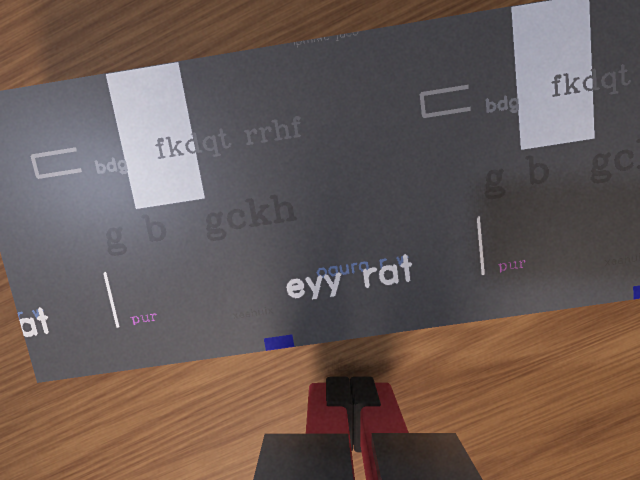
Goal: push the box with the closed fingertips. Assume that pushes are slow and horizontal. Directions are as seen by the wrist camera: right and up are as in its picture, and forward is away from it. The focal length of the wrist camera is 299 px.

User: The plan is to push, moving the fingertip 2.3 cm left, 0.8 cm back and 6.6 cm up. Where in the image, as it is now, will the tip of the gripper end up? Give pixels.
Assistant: (286, 227)

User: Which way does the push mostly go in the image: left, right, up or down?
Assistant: up

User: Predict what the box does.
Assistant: It slides, and turns clockwise by about 10° (seen from above).

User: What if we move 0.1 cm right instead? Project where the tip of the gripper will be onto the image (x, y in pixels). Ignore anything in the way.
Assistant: (351, 398)
